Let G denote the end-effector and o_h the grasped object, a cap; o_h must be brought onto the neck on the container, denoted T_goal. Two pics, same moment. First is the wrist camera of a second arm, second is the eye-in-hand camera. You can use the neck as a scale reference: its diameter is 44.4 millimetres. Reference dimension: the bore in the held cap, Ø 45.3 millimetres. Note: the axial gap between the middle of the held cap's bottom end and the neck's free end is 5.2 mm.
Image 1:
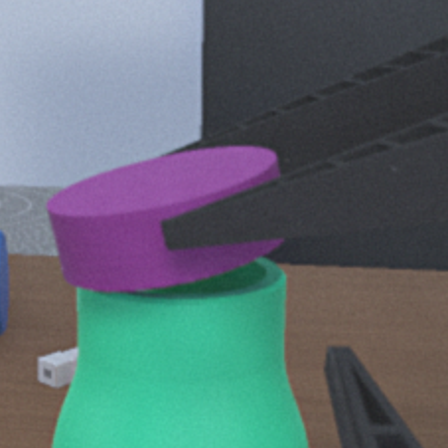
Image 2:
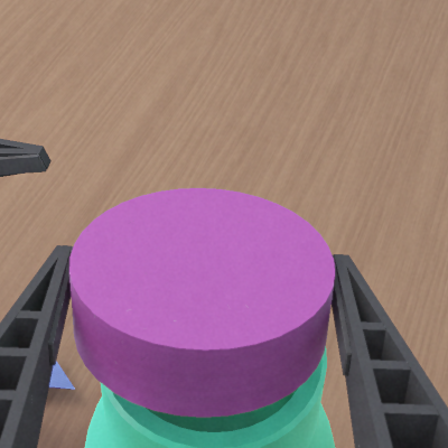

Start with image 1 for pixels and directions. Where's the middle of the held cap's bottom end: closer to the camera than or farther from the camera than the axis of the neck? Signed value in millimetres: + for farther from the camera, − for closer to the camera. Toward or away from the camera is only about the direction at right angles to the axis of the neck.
-3
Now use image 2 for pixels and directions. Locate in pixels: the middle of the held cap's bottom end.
(200,323)
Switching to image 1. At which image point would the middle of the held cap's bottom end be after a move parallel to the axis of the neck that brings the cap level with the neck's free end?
(175,273)
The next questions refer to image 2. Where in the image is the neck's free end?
(212,347)
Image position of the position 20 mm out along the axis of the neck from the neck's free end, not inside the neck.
(213,281)
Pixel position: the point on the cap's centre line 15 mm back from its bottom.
(202,260)
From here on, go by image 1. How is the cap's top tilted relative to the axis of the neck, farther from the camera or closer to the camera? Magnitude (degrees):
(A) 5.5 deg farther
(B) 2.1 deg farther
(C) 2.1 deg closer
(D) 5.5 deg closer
C
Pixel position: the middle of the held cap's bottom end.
(175,249)
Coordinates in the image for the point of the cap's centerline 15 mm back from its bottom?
(160,180)
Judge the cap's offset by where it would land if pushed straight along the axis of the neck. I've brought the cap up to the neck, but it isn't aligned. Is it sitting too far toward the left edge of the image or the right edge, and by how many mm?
The left edge, 1 mm
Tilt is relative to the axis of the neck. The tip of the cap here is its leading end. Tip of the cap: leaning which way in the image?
Right
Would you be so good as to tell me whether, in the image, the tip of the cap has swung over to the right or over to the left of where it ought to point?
It has swung 12.1° over to the right.
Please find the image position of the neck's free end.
(181,270)
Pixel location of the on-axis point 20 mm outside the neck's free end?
(181,177)
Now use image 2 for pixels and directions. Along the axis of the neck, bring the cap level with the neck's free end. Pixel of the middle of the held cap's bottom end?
(200,339)
